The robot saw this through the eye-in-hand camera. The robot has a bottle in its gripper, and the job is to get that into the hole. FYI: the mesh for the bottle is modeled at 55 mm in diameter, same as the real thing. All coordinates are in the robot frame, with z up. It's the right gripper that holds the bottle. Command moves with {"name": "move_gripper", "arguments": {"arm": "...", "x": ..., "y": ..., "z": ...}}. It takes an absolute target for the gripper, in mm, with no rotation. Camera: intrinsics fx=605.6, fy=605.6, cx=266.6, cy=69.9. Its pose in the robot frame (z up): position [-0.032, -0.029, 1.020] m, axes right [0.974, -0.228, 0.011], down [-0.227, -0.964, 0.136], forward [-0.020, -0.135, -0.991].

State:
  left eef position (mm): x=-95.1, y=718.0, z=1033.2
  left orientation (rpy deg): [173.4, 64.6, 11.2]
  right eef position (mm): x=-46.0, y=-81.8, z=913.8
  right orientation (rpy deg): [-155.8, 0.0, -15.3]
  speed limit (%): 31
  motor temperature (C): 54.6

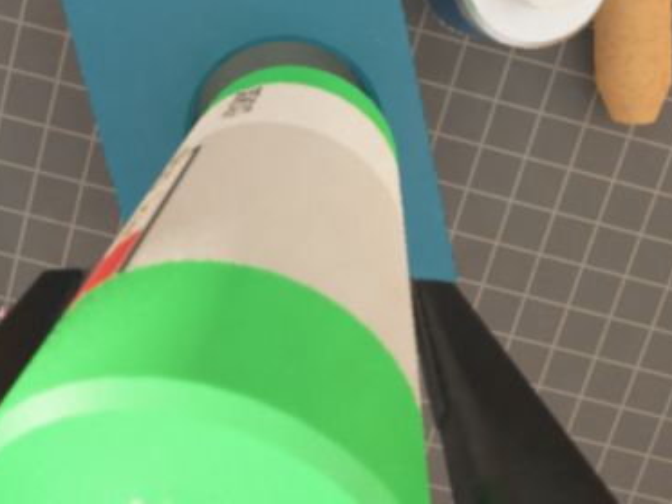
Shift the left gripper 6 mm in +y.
{"name": "move_gripper", "arguments": {"arm": "left", "x": -95.1, "y": 724.0, "z": 1033.2}}
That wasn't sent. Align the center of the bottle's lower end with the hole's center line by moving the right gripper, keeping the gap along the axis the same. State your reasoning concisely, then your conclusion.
Now at x=-46.0, y=-81.8, z=913.8
Move by x=-1.4, y=2.3, z=0.0
x: -46.0 - 1.4 = -47.4
y: -81.8 + 2.3 = -79.5
z: 913.8 + 0.0 = 913.8
Final answer: {"name": "move_gripper", "arguments": {"arm": "right", "x": -47.4, "y": -79.5, "z": 913.8}}
